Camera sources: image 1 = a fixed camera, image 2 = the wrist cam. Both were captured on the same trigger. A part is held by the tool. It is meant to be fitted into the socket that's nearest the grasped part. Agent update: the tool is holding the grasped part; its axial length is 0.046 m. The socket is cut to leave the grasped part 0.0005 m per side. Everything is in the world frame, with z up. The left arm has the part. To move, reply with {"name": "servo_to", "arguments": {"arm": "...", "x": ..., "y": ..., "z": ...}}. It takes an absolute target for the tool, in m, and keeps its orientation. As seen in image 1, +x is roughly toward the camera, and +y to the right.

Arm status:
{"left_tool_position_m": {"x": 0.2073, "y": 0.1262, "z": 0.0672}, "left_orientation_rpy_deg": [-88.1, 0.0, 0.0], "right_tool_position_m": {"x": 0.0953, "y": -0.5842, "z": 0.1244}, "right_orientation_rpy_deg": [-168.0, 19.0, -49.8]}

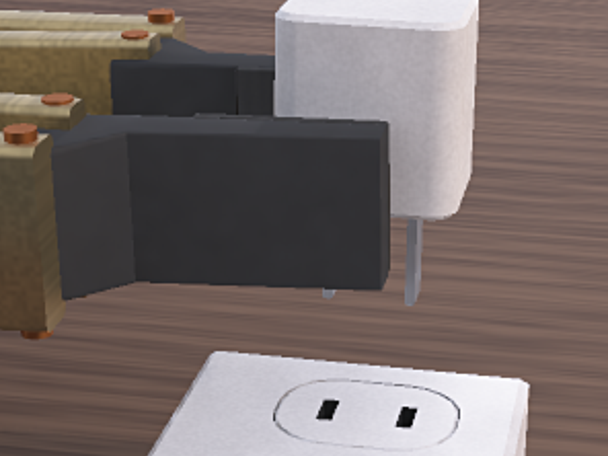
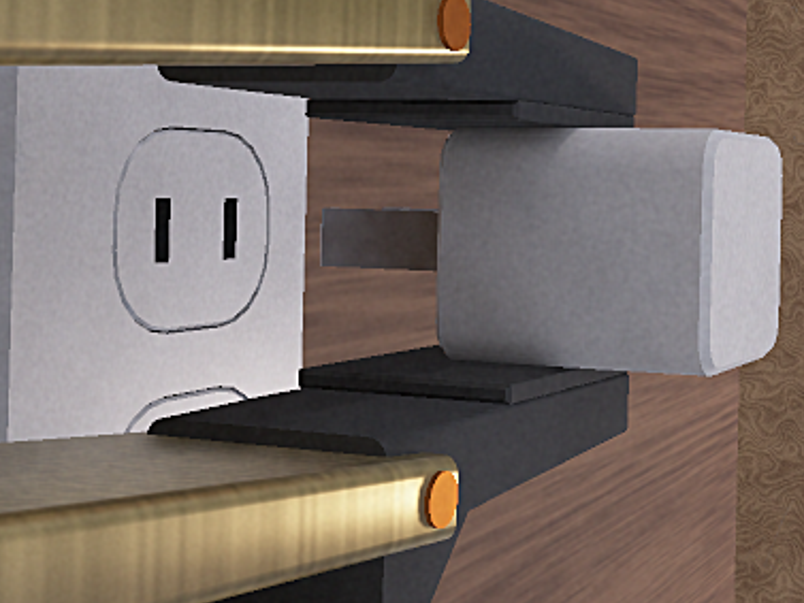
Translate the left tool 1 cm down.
{"name": "servo_to", "arguments": {"arm": "left", "x": 0.2073, "y": 0.1262, "z": 0.0572}}

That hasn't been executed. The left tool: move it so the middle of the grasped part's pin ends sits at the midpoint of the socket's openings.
{"name": "servo_to", "arguments": {"arm": "left", "x": 0.2073, "y": 0.1259, "z": 0.0468}}
